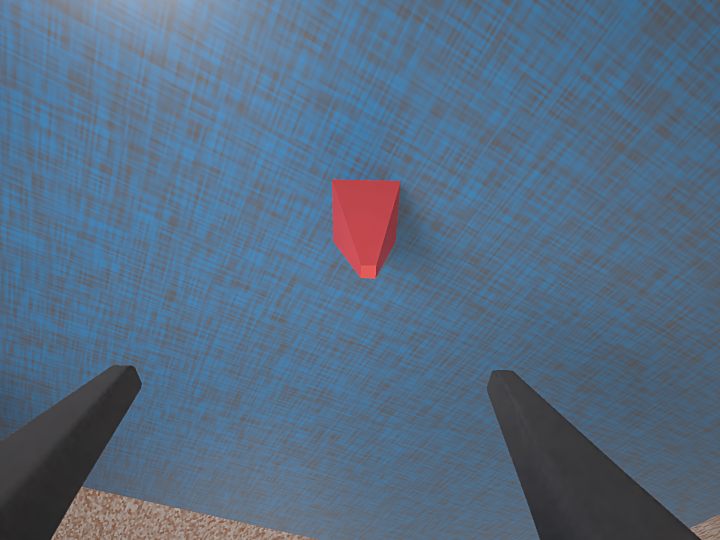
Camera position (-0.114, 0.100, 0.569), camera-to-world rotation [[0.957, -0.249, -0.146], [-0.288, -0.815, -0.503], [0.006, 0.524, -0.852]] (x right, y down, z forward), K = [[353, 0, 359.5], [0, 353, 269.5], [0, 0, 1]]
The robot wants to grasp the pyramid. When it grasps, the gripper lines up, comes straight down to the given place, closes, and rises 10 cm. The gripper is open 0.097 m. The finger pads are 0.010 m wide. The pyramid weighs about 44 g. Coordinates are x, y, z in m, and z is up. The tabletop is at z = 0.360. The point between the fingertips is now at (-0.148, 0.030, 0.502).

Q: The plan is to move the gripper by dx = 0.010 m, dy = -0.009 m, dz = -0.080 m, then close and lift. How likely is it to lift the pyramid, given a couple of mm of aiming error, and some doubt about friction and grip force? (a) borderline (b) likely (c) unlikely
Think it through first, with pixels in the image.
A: Open fingertips: (257, 253) and (459, 257)
Their height above the table: 0.061 m
Way in: clear.
The fingers overlap it by 0.010 m from their tips.
Width at the pads: 0.011 m
Once gripped, the pads press on it about 15° from head-on.
Weight: about 44 g
Center of mass: (366, 226), 0.003 m horizontally from the middle of where it's gripped
The pads can hold that.
Answer: b

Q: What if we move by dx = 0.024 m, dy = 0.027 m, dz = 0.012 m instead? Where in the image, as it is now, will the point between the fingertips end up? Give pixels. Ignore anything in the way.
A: (373, 313)

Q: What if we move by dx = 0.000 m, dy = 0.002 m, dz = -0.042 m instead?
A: (325, 287)

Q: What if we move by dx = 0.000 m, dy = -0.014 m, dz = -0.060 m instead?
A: (341, 292)

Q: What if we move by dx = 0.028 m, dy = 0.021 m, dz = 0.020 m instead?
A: (407, 354)
